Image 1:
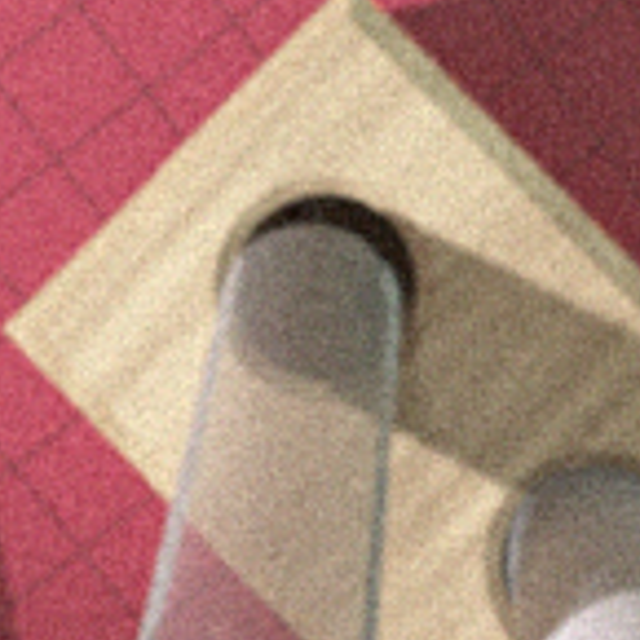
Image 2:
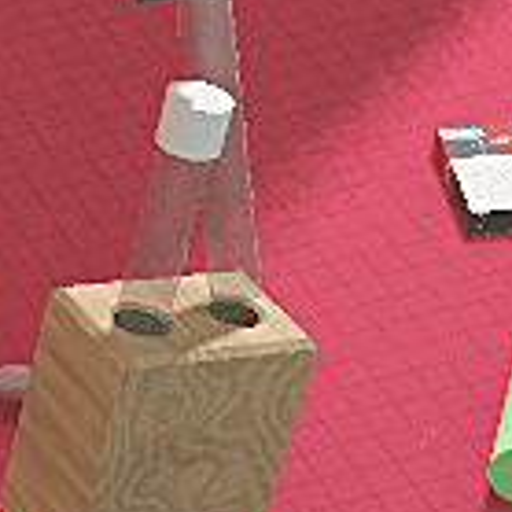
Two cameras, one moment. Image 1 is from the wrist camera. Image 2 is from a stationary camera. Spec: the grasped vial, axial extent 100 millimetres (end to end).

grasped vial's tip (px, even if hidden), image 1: (311, 302)
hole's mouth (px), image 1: (324, 287)
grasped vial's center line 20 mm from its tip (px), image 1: (288, 453)
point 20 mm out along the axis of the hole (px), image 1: (309, 313)
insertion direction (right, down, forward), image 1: [0.03, 0.11, 0.99]
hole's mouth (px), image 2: (234, 309)
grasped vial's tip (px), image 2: (236, 295)
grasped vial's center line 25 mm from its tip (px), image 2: (224, 193)
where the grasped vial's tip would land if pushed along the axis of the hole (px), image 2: (232, 307)
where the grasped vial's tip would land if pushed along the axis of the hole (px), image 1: (313, 298)
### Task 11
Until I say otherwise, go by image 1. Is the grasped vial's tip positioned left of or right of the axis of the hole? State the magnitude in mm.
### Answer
left, 0.7 mm
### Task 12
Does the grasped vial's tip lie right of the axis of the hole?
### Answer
no
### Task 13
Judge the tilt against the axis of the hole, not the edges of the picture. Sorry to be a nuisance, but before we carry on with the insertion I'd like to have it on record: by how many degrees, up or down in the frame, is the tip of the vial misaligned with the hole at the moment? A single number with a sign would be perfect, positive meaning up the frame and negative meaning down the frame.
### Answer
+21°
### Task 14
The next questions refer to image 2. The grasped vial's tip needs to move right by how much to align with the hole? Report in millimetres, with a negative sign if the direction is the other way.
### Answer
0.6
